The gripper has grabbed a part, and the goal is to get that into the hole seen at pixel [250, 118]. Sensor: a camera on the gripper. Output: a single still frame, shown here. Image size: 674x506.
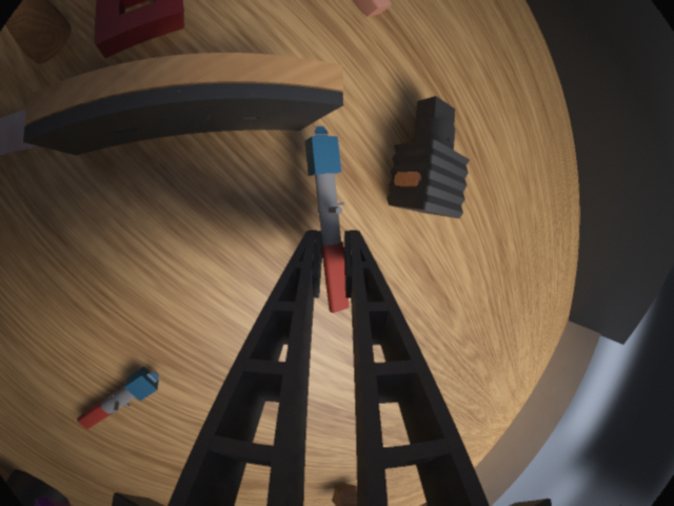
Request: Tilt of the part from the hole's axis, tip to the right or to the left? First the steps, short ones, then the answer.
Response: Tip at (319,126)
50 mm back along its center line: (333,256)
If it were straight, that would be at (323,256)
The difference has a component of 8.8 px to the right
At about 2.55 px/mm, that's 8.8 / 2.55 = 3.5 mm
Its back end leans asin(3.5 / 50) = 4° that way, so its tip points to the left
Final answer: left
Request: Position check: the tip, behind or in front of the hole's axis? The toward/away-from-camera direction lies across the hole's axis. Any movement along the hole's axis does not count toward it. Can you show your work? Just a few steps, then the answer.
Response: Tip at (319,126), hole at (250,118)
Gap along the axis ≈ 0.5 mm
Pushed straight in, it lands at (319,125)
Its miss has a component of 10.2 px away from the viewer
Scale that way ≈ 0.73 px/mm
Offset = 10.2 / 0.73 = 14.0 mm
Final answer: behind
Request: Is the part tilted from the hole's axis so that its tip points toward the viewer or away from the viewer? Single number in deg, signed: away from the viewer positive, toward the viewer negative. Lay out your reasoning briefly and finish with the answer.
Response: Tip at (319,126)
50 mm back along its center line: (333,256)
If it were straight, that would be at (323,256)
The difference has a component of 1.6 px toward the viewer
At about 0.8 px/mm, that's 1.6 / 0.8 = 2.0 mm
Its back end leans asin(2.0 / 50) = 2° that way, so its tip points away from the viewer
Final answer: 2
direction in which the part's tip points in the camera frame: [-0.10, -0.97, -0.24]
